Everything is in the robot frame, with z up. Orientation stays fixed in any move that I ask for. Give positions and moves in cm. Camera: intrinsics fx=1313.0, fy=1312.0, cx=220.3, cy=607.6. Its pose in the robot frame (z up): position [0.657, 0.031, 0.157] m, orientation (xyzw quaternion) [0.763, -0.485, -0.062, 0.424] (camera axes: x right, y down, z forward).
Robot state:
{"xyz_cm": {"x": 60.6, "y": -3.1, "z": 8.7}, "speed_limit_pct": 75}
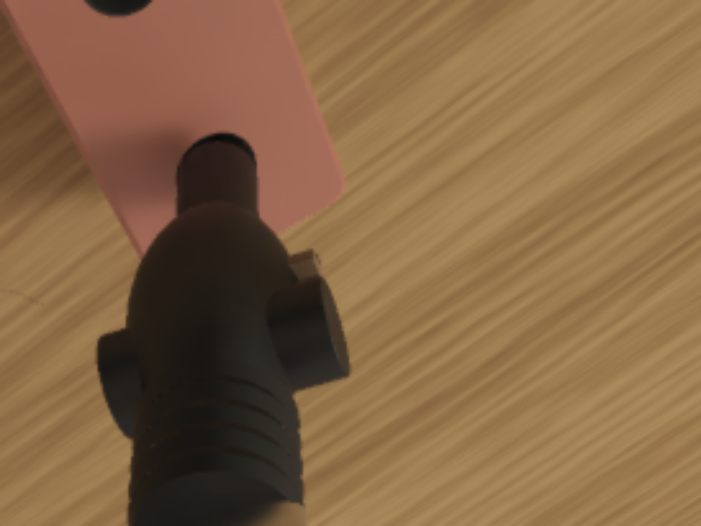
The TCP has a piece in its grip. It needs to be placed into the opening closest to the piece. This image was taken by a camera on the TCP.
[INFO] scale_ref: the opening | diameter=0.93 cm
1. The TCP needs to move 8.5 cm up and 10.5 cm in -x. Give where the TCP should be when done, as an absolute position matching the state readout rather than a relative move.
{"x": 50.1, "y": -3.1, "z": 17.2}

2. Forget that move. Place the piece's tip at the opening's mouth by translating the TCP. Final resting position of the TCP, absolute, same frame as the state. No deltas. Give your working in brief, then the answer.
Now at {"x": 60.6, "y": -3.1, "z": 8.7}
Move by {"x": -0.1, "y": -0.2, "z": -0.4}
x: 60.6 - 0.1 = 60.5
y: -3.1 - 0.2 = -3.3
z: 8.7 - 0.4 = 8.3
So: {"x": 60.5, "y": -3.3, "z": 8.3}
